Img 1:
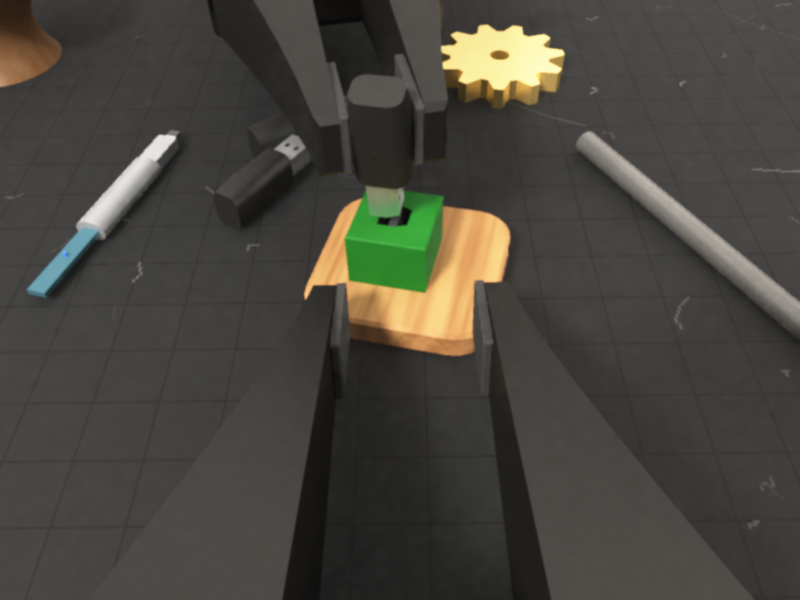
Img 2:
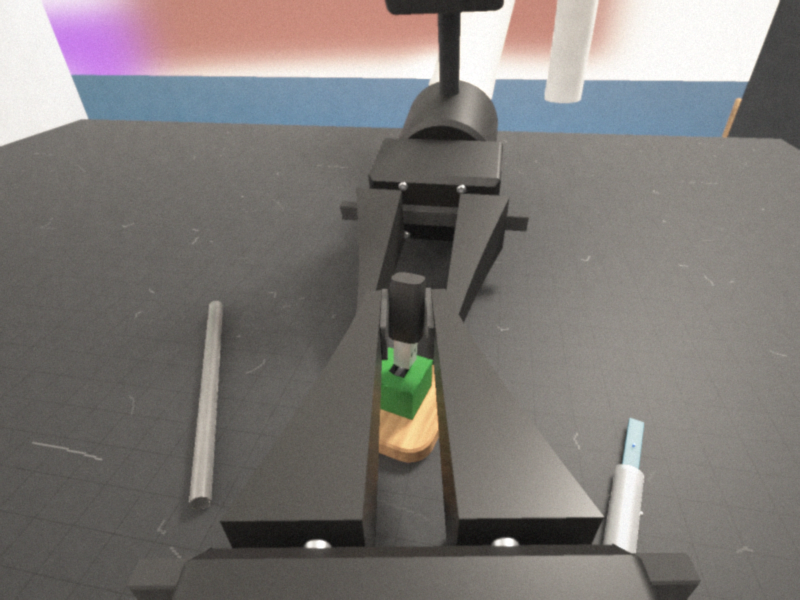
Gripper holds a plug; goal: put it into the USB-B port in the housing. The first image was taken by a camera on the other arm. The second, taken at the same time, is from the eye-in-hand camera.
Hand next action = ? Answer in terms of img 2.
Swing the plug's top 4 degrees to the left and 10 degrees nearer to the camera, pivoting on its leading end. Roll it 2 degrees clockwise, as seen from its top. Shift the plug 1.8 mm to the left. Then push it straight in.
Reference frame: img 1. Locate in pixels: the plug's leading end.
(387, 205)
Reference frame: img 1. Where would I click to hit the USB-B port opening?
(395, 215)
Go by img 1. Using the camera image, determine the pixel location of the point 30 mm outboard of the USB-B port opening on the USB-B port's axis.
(391, 112)
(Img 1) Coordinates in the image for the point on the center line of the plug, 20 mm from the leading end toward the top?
(382, 148)
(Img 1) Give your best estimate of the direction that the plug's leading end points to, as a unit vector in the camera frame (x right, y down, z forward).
[0.04, 0.54, 0.84]
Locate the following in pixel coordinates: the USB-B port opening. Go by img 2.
(399, 368)
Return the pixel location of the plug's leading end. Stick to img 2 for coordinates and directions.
(404, 362)
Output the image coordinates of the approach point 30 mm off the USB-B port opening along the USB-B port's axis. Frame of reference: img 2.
(398, 309)
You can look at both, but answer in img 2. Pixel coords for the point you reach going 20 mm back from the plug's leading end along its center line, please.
(406, 318)
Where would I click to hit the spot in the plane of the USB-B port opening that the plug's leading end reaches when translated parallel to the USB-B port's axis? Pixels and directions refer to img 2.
(404, 369)
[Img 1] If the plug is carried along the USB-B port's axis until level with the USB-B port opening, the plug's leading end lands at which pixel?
(387, 216)
